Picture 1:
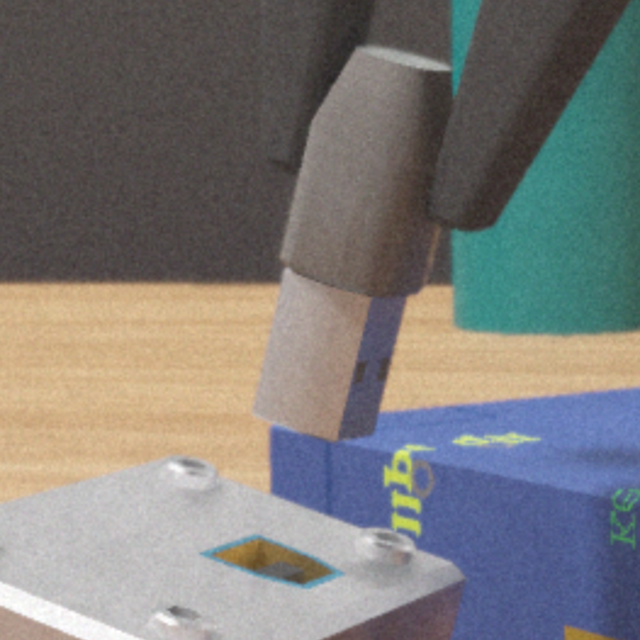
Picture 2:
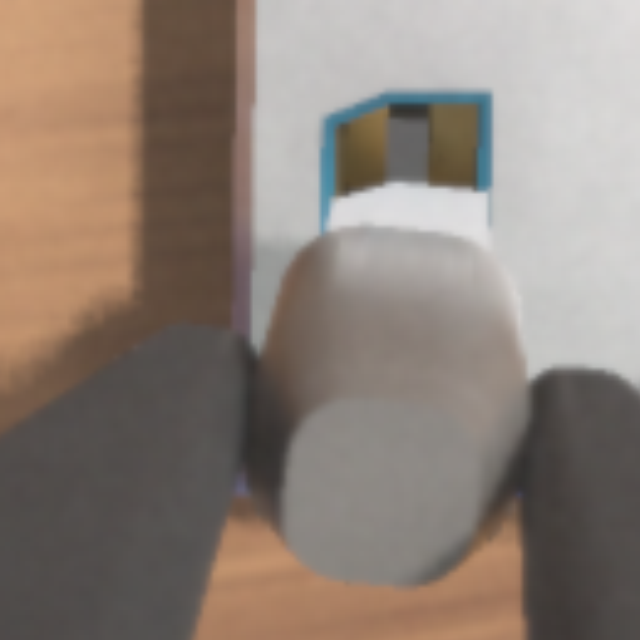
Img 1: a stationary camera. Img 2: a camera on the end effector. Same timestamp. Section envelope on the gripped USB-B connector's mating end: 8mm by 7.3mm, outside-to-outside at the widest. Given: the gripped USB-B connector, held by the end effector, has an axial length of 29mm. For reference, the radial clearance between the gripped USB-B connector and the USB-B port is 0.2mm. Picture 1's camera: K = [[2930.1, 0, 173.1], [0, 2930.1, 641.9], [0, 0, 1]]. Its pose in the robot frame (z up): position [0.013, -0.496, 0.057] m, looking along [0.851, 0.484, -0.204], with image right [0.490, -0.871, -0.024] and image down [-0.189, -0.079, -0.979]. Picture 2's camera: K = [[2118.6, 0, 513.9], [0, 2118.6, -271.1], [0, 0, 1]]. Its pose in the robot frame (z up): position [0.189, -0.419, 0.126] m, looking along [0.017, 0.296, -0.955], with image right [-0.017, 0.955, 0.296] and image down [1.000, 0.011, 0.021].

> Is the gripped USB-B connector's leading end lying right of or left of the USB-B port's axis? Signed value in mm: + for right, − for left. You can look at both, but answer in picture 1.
+0.5
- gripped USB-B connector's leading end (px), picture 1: (316, 425)
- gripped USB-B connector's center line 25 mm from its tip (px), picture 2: (385, 450)
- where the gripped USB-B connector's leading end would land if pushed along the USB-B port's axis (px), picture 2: (407, 207)
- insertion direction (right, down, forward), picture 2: [-0.03, -0.02, 1.00]
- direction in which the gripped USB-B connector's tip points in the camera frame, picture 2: [-0.03, -0.02, 1.00]
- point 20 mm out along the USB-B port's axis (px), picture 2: (394, 285)

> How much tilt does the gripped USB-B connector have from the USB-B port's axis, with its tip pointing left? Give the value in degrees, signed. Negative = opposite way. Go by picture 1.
0
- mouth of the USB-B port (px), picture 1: (276, 562)
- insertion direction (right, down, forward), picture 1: [-0.21, 0.92, 0.33]

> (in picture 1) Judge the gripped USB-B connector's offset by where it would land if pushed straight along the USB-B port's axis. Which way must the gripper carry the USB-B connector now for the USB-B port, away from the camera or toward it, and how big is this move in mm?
Toward the camera, 1.3 mm.

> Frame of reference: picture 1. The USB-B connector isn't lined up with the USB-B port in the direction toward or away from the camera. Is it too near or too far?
Too far
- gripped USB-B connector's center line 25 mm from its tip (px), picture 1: (391, 112)
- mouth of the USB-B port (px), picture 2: (406, 181)
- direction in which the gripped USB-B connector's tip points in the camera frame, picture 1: [-0.21, 0.92, 0.32]
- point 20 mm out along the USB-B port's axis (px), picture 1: (335, 321)
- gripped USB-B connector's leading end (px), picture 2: (401, 264)

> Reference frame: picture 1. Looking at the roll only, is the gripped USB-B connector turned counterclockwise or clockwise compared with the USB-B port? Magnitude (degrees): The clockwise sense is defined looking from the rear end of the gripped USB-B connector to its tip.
clockwise, 6 deg
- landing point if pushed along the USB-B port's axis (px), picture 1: (283, 559)
